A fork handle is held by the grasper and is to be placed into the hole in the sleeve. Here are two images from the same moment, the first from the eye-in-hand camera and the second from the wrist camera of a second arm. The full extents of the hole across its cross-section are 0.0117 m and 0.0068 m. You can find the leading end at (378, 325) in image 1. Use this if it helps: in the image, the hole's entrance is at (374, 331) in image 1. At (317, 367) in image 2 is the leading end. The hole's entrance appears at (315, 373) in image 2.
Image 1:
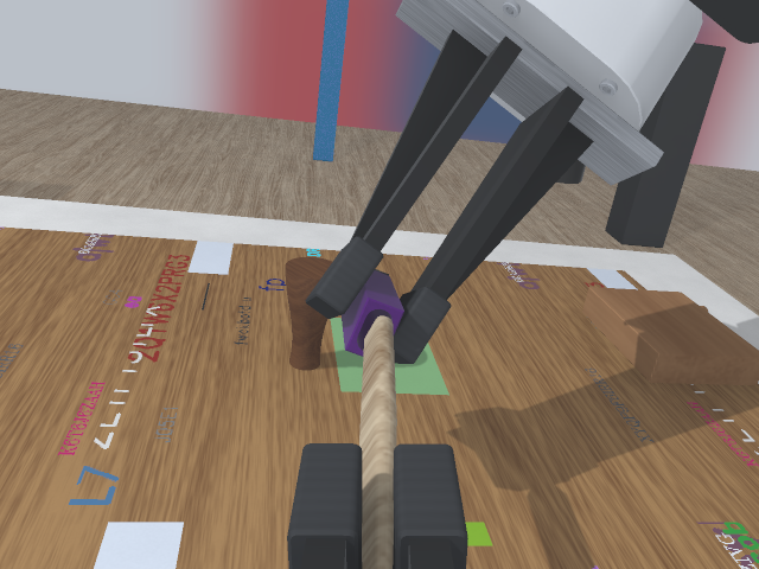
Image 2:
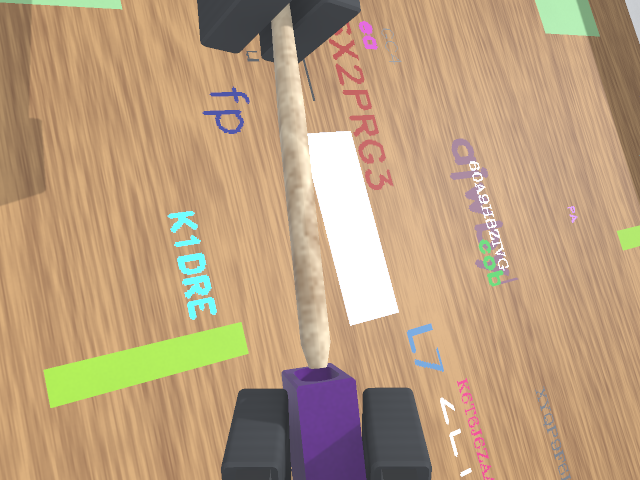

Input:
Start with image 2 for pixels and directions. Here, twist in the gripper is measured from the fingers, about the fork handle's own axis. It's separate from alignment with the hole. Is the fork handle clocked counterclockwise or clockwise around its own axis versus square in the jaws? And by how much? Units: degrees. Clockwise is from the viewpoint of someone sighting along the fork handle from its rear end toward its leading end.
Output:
Clockwise, 28 degrees
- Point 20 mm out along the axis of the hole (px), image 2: (303, 258)
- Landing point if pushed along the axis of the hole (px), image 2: (318, 375)
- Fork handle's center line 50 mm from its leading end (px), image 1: (378, 450)
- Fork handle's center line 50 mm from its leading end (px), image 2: (288, 90)
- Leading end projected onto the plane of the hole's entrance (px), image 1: (377, 323)
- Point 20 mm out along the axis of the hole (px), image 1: (382, 361)
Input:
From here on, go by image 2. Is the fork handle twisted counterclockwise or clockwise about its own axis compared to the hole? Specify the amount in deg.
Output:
Clockwise, 5 degrees
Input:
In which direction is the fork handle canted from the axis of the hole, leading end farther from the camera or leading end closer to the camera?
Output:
Closer
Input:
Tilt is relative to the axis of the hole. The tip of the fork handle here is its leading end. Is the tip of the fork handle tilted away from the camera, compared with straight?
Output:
No
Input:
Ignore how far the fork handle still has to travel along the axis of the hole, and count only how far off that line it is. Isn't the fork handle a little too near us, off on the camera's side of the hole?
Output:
Yes
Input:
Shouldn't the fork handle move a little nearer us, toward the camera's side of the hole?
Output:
No
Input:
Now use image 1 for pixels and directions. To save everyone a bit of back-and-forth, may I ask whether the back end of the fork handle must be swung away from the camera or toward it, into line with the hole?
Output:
Toward
